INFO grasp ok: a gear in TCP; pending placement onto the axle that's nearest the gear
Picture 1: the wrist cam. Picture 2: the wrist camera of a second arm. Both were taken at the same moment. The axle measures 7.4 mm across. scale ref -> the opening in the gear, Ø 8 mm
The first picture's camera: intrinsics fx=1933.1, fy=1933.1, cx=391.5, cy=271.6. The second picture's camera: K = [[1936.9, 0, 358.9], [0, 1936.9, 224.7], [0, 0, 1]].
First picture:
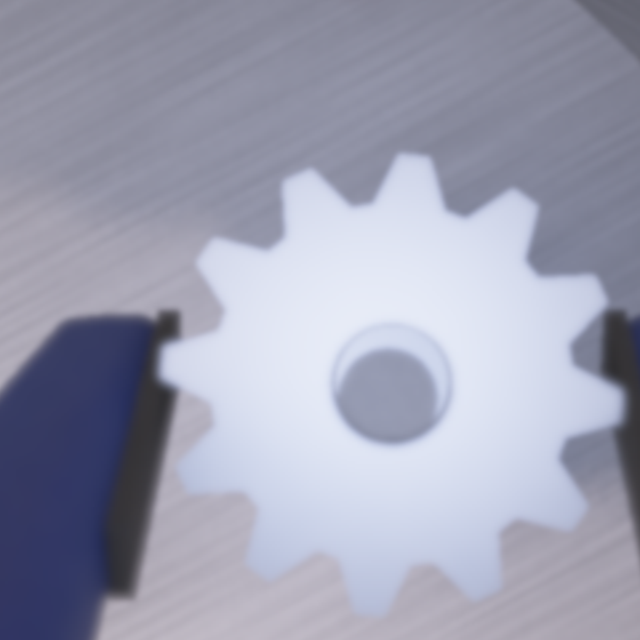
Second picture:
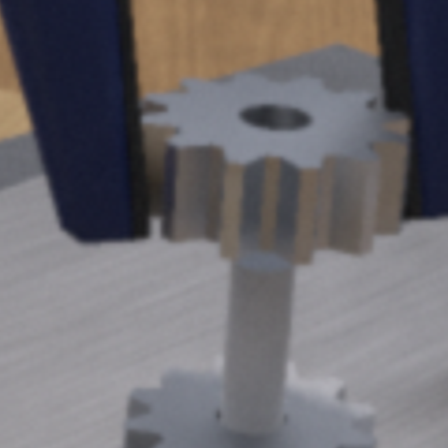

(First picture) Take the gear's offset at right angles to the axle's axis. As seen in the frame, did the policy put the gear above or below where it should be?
Above
